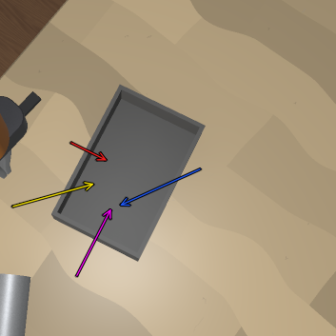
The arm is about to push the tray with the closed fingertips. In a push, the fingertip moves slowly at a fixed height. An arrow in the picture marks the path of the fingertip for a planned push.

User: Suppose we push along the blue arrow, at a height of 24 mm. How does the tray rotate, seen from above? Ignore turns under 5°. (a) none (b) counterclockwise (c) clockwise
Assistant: c
